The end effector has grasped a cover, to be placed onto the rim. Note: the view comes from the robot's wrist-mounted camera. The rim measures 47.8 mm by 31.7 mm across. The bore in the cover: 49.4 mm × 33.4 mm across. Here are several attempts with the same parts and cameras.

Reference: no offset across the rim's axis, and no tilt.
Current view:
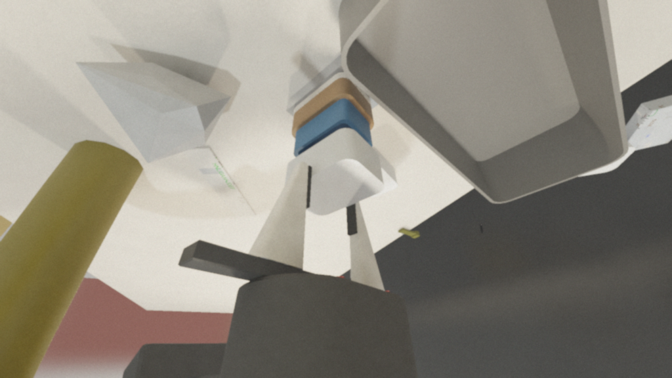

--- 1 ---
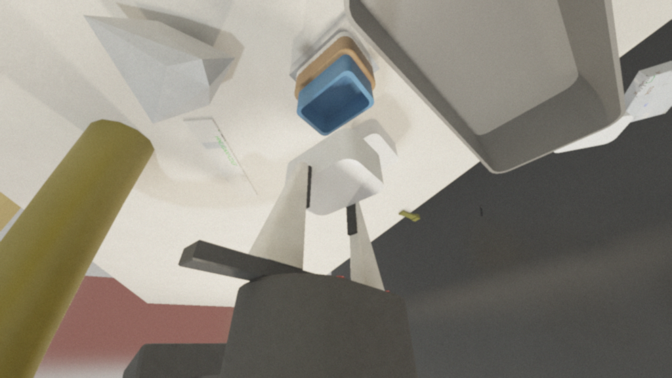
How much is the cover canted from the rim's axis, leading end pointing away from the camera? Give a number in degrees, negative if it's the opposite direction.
0
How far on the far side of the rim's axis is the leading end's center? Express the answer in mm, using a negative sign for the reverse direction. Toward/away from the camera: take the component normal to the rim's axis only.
14.5
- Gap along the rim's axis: 36.8 mm

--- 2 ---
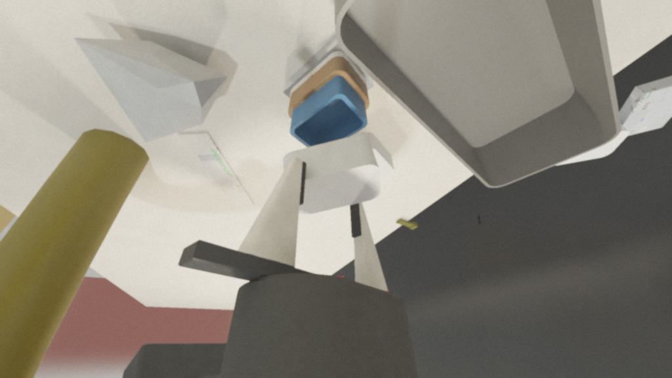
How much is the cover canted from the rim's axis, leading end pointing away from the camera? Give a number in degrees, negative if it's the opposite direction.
-1
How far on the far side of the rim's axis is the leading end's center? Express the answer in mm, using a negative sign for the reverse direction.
7.8
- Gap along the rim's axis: 24.7 mm

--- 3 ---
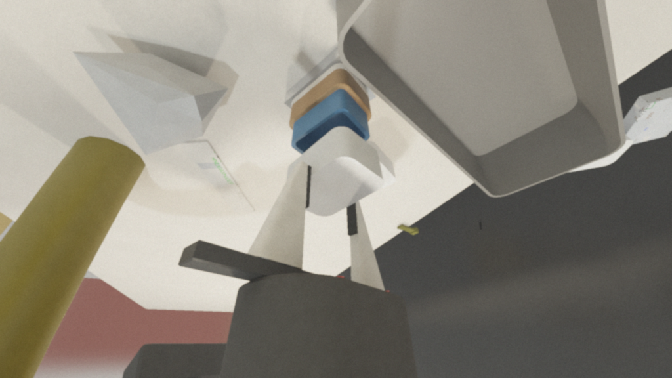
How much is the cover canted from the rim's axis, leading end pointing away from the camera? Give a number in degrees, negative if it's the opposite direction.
1
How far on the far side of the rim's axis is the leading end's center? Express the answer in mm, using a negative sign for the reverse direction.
3.7
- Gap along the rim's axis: 16.1 mm

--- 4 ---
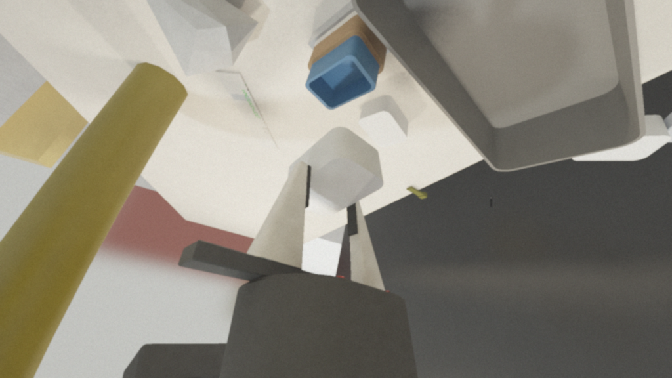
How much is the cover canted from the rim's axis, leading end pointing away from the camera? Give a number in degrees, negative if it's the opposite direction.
13
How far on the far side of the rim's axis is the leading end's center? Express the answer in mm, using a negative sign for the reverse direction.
3.0
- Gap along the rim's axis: 61.7 mm

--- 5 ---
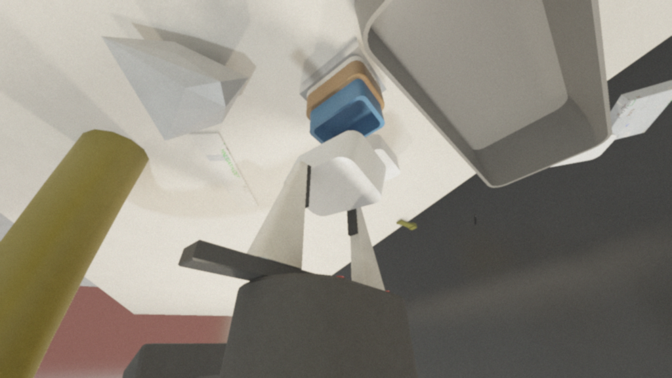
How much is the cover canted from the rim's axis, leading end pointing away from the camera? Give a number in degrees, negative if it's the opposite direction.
6
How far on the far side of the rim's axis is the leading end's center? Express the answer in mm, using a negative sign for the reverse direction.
3.6
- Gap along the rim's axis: 31.1 mm
